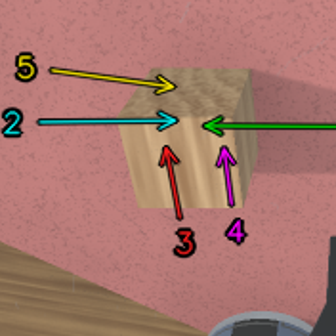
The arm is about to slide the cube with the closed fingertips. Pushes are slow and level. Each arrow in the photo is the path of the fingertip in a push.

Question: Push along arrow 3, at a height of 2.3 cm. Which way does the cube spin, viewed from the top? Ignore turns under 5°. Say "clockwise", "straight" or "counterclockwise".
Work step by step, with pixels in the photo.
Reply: The push goes from (179, 217) to (166, 148).
In the photo, it goes mostly up.
The center of mass is at (196, 136). Projected to the push's height, it's at (193, 141).
The push's line passes left of the center of mass.
Pushing up, left of the center of mass, turns it clockwise.
Answer: clockwise
